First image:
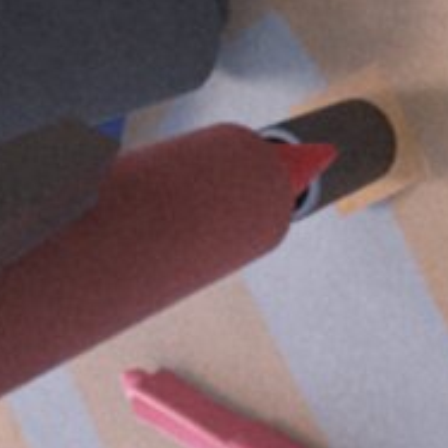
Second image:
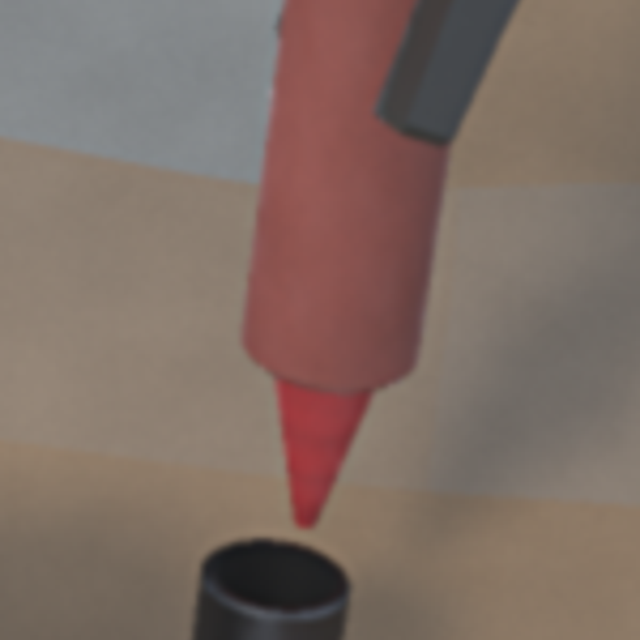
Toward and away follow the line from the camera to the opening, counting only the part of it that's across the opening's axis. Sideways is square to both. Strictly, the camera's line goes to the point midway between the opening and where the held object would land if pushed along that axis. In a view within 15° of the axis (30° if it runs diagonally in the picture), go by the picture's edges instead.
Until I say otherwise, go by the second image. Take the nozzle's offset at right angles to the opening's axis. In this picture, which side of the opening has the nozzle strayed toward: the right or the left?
It has strayed toward the right.
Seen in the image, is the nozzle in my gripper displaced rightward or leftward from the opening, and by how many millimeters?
Rightward, 2.1 mm
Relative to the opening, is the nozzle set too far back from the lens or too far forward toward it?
Too far back from the lens, 10.5 mm.
